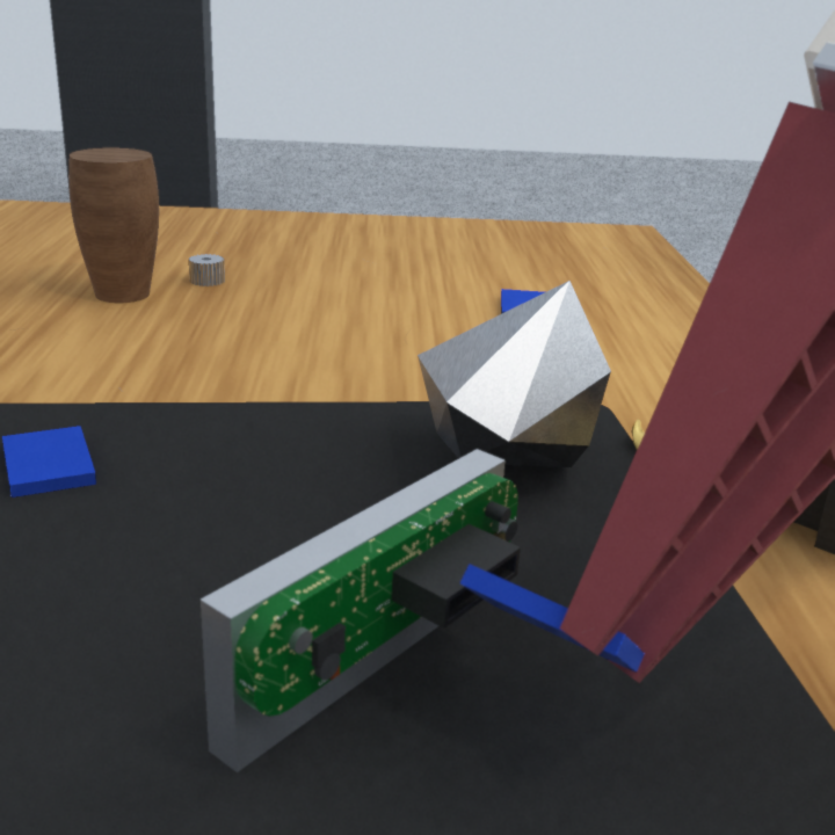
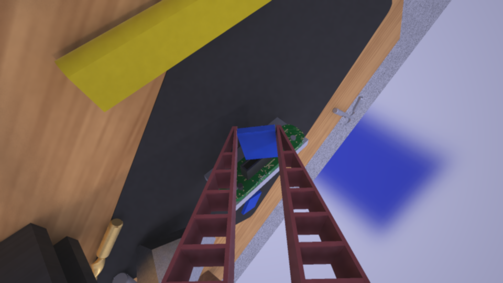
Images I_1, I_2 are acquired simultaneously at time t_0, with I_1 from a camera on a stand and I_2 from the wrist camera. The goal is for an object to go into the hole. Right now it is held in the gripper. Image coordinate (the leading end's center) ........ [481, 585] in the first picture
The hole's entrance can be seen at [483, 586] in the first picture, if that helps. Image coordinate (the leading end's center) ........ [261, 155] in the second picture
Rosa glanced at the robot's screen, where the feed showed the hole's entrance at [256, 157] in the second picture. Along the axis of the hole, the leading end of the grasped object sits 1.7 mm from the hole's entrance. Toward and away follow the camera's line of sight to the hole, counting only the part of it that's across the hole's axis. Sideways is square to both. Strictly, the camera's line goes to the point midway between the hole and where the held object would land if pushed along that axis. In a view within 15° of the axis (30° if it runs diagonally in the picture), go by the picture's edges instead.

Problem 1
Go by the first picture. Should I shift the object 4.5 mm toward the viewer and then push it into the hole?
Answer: Not yet. That move goes the wrong way. Swing the object's rear end 6 deg toward the viewer, pivoting on its leading end. Roll it 42 deg anticlockwise, as seen from its rear end. Move the object 4.5 mm away from the viewer. Then slide it straight in.
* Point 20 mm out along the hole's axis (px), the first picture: [550, 619]
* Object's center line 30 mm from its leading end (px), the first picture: [591, 636]
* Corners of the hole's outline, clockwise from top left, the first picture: [449, 602], [516, 555], [514, 572], [448, 620]
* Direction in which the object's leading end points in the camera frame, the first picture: [-0.83, -0.32, 0.47]
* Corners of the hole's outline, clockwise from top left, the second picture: [242, 165], [265, 146], [270, 149], [246, 169]
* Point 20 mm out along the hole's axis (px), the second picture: [256, 144]
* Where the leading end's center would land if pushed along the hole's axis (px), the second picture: [261, 156]
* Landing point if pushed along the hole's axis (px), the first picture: [476, 583]
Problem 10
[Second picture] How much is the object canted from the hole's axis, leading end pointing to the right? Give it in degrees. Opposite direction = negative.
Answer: 6
